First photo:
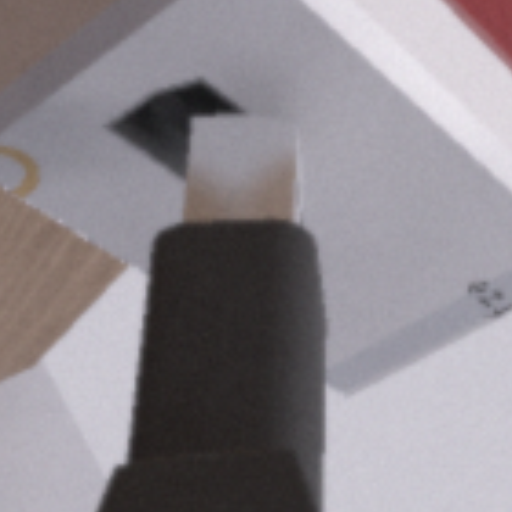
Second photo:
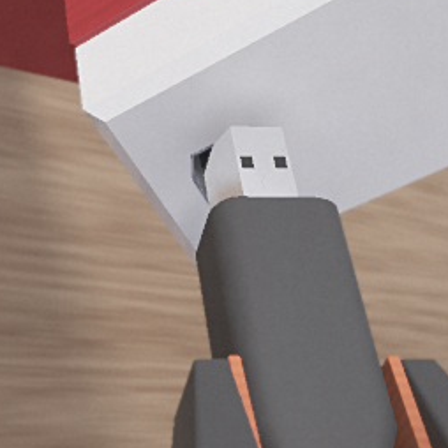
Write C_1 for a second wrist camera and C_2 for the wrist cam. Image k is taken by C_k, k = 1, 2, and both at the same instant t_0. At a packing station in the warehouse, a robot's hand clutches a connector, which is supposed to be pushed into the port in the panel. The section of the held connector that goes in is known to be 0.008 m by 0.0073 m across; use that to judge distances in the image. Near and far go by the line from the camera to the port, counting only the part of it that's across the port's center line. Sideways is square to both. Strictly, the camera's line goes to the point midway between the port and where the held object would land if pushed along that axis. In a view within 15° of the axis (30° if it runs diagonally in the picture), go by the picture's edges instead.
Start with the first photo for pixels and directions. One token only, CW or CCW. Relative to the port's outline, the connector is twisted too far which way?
CW
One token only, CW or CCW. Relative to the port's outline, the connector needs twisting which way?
CCW
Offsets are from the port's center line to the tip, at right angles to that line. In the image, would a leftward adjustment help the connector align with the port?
Yes
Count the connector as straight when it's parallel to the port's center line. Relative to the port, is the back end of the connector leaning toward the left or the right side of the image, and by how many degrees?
Toward the left side, 5 degrees
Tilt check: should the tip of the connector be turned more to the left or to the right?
left
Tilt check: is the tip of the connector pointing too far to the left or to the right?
right
